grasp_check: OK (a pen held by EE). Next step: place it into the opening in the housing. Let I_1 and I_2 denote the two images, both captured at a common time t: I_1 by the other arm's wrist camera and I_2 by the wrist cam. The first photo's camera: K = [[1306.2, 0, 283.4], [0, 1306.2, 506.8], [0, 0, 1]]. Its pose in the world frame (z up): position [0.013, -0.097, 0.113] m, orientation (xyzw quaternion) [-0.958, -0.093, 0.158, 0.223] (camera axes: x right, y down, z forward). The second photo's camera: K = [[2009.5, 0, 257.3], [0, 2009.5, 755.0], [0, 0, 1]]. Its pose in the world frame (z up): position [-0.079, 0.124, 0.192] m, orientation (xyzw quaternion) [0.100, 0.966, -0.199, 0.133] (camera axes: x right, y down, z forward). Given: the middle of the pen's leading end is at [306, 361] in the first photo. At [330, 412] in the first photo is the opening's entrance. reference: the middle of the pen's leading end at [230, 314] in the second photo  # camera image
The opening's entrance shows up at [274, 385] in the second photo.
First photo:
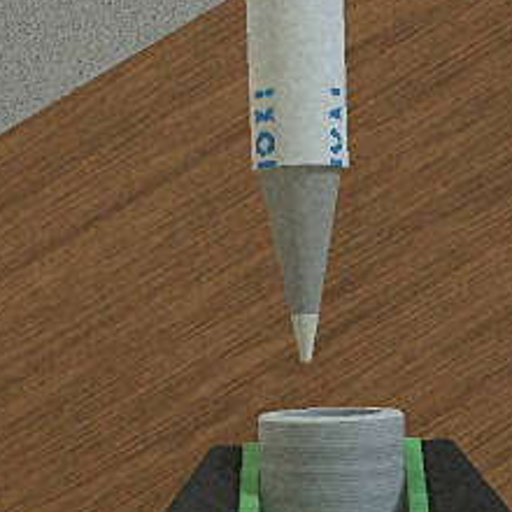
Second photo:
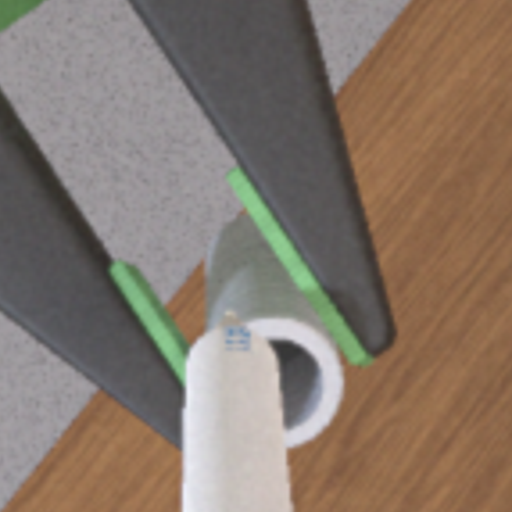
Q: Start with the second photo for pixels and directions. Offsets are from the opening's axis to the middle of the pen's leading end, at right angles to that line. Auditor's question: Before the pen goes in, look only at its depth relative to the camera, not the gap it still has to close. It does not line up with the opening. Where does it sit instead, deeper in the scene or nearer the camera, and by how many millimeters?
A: Nearer the camera, 12 mm
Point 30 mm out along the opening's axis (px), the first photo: [323, 155]
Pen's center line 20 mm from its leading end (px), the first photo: [300, 174]
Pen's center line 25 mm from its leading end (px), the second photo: [232, 384]
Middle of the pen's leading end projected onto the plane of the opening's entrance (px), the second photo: [229, 298]
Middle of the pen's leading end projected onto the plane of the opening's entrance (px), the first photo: [308, 421]
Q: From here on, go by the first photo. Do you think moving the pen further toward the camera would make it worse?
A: Yes
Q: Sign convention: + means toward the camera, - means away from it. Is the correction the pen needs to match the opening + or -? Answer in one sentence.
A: The correction is -.
